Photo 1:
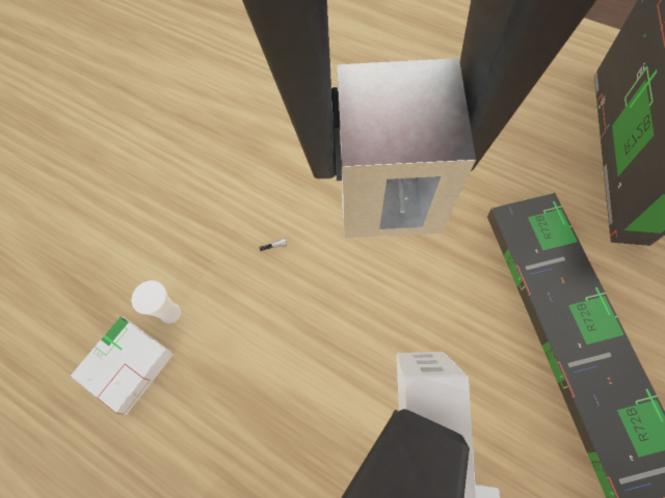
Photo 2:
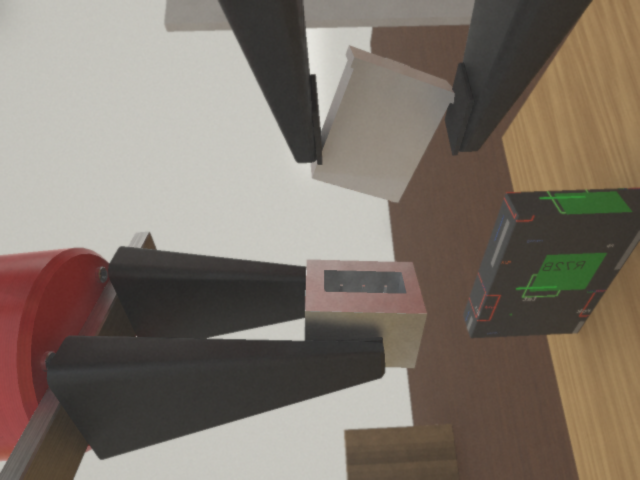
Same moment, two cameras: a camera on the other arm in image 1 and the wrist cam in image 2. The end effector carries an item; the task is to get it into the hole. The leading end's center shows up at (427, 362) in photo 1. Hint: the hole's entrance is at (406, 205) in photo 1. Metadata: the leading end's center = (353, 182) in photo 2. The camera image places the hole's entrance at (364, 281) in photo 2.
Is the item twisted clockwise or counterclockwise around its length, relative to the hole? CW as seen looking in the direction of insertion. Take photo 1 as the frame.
Counterclockwise

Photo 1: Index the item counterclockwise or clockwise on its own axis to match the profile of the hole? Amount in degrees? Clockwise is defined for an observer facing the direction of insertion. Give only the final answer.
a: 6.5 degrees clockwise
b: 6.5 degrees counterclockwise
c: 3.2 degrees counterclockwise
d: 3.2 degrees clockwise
d

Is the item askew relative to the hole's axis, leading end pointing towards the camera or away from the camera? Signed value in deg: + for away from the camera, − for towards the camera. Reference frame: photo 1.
-17.0

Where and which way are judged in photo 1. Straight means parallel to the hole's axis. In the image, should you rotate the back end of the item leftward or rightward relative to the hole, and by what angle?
Rightward, 3.0°

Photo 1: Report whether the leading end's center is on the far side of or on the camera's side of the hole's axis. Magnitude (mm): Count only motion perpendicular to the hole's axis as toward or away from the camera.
Camera's side, 5 mm

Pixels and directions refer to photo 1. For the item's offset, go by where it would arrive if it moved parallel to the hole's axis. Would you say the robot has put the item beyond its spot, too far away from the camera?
No
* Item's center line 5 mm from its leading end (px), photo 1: (428, 394)
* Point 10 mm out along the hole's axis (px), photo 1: (411, 255)
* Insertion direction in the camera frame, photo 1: [-0.04, -0.93, 0.35]
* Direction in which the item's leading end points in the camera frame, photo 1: [-0.04, -1.00, 0.06]
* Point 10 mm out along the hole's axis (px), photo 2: (367, 251)
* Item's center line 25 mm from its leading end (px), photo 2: (399, 79)
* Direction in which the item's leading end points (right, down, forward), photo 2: [-0.33, 0.77, 0.54]
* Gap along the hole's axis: 30 mm
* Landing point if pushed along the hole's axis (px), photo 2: (344, 281)
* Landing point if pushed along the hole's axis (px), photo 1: (409, 192)
